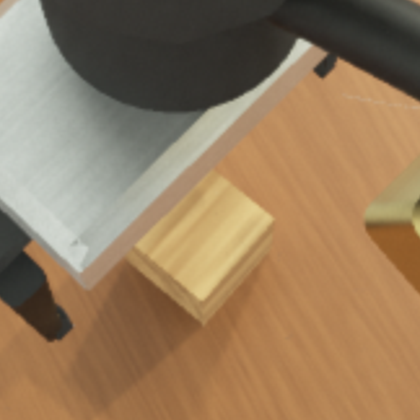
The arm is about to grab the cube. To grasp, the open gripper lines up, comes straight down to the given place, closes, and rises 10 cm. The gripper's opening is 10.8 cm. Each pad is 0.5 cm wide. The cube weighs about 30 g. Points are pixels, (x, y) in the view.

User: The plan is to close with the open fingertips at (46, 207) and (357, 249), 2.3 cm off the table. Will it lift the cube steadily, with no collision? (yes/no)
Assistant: yes
